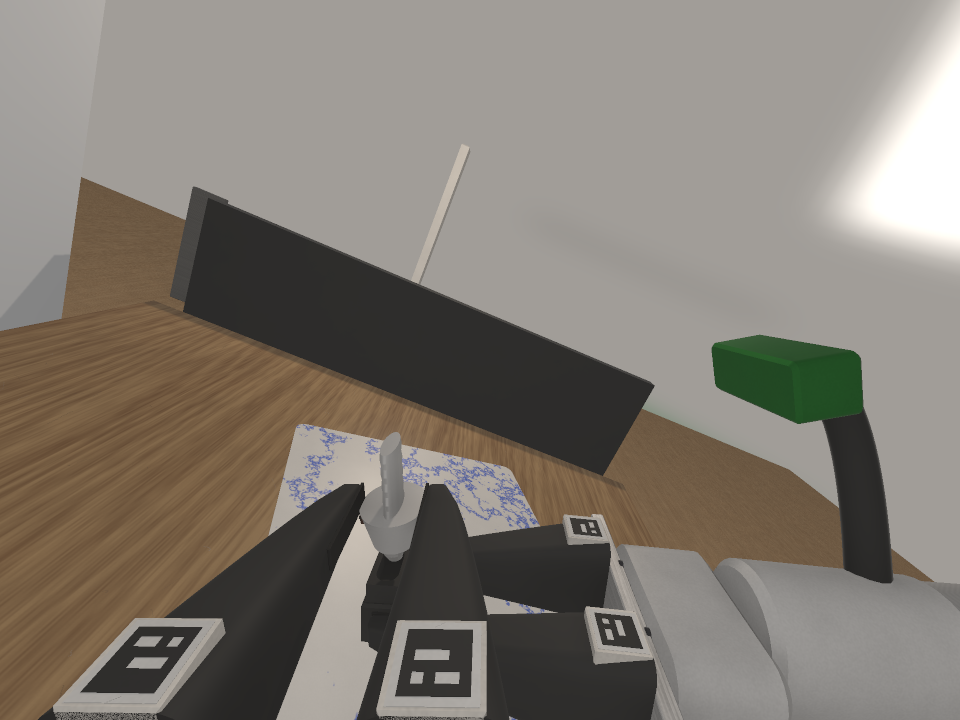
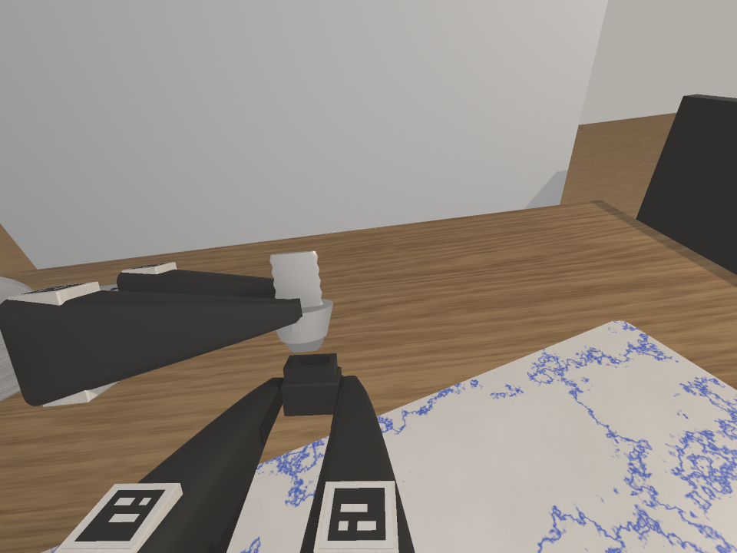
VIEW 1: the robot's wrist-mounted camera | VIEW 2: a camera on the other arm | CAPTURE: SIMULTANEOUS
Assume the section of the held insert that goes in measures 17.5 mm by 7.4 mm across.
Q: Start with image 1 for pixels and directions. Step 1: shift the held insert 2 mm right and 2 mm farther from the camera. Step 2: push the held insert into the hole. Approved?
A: No. That move goes the wrong way. Tilt the held insert's tail end 4° right, pivoting on its leading end. Shift the held insert 2 mm left and 2 mm farther from the camera. Then push it straight in.

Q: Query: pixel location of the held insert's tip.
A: (397, 550)

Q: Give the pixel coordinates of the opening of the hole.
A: (391, 563)

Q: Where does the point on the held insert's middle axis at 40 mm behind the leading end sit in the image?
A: (391, 453)

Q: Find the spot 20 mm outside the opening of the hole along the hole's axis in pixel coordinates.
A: (391, 516)

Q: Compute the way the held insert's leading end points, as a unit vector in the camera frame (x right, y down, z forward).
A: [0.01, 0.97, 0.25]

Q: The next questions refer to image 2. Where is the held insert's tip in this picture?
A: (305, 349)

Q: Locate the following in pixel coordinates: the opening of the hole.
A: (310, 360)

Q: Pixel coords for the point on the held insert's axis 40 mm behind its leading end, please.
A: (294, 261)

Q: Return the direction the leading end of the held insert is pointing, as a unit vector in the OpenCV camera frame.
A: [0.08, 0.98, 0.19]

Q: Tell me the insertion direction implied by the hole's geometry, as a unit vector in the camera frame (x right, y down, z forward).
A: [0.04, 0.97, 0.24]

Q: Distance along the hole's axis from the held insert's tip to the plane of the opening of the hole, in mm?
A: 7 mm

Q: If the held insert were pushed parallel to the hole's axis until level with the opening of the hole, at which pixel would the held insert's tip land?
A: (307, 363)

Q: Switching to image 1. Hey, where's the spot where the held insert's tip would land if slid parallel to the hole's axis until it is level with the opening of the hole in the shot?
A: (397, 566)
